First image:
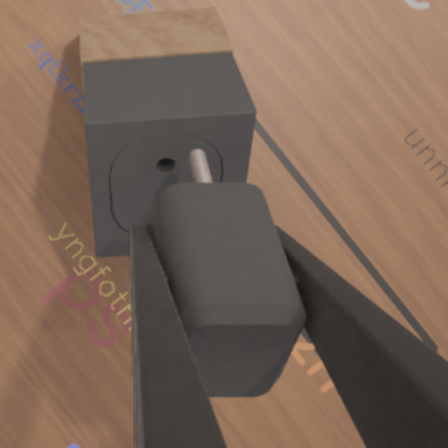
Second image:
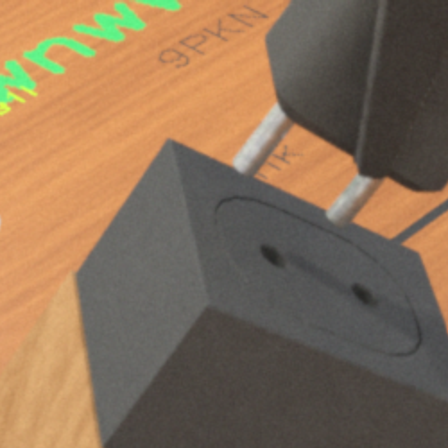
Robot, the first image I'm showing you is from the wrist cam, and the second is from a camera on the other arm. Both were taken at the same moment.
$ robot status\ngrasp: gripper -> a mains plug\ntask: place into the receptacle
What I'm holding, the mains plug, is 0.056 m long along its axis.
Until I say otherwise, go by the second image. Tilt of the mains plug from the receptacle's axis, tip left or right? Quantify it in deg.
Left, 1.9°

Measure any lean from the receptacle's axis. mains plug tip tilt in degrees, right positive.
-1.9

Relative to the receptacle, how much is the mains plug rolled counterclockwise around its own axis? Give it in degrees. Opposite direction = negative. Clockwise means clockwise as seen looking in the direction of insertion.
-4.8

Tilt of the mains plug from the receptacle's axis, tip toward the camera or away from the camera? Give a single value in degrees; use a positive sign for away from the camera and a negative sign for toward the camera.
-1.1
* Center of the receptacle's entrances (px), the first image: (165, 190)
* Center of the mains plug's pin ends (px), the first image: (191, 180)
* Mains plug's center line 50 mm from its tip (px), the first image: (227, 339)
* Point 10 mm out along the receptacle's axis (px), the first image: (169, 213)
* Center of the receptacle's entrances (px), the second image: (321, 276)
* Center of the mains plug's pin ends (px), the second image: (289, 196)
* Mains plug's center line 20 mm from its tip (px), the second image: (358, 109)
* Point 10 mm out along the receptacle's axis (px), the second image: (353, 234)
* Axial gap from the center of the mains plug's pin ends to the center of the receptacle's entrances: 8.5 mm
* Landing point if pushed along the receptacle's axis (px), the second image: (262, 232)
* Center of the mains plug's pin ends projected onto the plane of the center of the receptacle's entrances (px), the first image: (186, 161)
